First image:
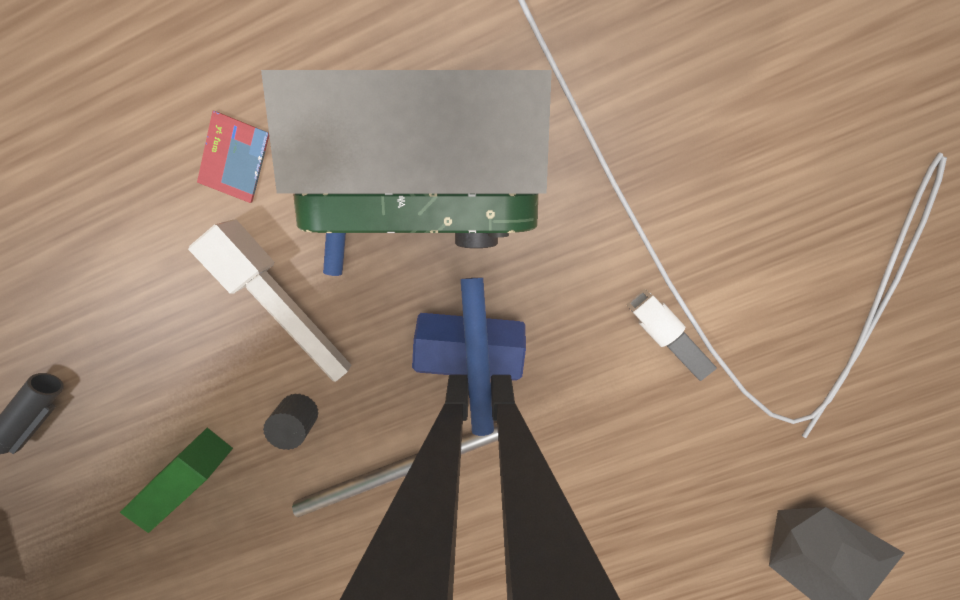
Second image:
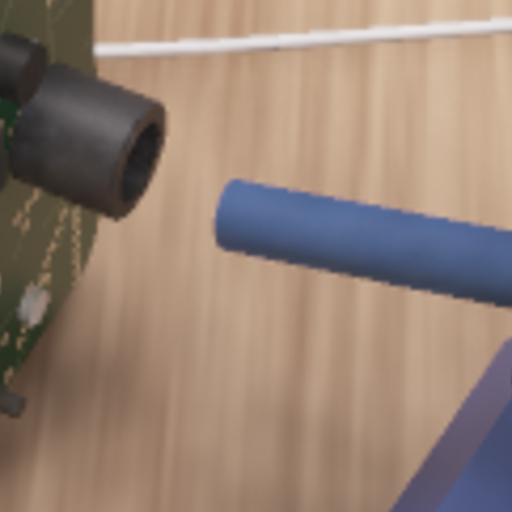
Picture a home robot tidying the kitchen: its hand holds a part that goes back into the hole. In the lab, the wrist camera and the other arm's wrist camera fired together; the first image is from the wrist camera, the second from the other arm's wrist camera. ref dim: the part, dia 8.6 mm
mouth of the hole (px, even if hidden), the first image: (476, 244)
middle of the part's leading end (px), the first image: (471, 278)
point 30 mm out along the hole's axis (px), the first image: (476, 322)
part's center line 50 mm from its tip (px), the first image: (481, 408)
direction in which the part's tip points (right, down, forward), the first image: [-0.07, -0.99, -0.09]
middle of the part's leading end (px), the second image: (229, 214)
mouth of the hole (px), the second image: (140, 162)
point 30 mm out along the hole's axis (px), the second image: (370, 255)
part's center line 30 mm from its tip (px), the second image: (475, 262)
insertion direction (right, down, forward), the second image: [-0.84, -0.33, 0.43]
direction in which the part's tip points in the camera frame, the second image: [-0.84, -0.13, 0.52]
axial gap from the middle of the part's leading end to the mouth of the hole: 12.8 mm
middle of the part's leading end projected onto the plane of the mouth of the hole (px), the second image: (133, 175)
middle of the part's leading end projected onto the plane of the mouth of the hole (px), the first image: (471, 244)
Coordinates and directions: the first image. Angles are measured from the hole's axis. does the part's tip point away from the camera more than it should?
yes
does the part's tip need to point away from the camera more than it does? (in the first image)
no
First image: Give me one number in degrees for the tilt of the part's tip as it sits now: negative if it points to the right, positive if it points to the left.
+4°
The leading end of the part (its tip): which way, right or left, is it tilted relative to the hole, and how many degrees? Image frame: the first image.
Left, 4°
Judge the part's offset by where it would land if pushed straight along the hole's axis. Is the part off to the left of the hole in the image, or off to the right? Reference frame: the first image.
It's off to the left.
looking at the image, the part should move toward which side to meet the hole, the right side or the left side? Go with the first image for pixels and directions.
the right side
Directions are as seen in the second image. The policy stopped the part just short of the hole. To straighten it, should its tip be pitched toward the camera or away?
Its tip should be pitched toward the camera.
